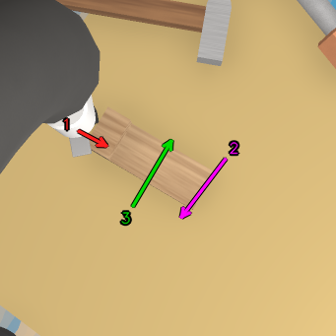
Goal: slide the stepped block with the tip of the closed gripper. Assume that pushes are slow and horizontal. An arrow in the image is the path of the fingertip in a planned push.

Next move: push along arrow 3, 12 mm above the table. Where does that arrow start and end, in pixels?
From [133, 205] to [171, 141]

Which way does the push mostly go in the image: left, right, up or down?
up

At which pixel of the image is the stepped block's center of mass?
[140, 153]

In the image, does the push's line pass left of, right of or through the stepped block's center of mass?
Right of it

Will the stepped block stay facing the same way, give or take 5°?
No
